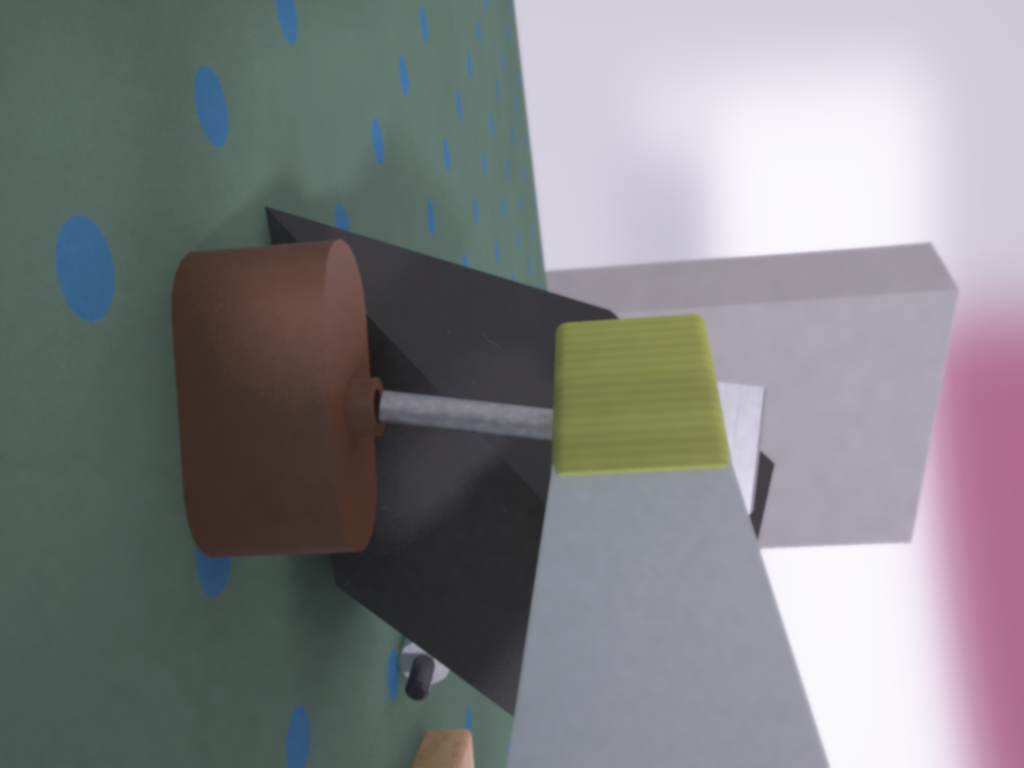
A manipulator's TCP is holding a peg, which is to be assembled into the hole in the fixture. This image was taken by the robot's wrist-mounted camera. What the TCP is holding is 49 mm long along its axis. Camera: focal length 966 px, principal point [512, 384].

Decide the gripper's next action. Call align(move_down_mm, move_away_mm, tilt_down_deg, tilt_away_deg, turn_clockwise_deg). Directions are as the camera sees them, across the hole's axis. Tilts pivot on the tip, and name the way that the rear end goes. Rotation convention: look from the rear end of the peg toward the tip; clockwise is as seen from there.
align(0.0, 0.0, -10, -5, 0)
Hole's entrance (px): [378, 406]
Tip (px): [382, 406]
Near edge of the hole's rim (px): [374, 407]
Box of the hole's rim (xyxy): [374, 389, 383, 424]
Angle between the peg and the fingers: 88.2 degrees
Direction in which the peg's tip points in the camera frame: [-0.99, -0.11, 0.03]
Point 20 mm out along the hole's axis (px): [526, 397]
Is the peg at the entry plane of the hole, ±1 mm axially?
Yes
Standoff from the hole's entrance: 1 mm
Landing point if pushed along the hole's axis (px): [378, 406]
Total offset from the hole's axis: 0 mm
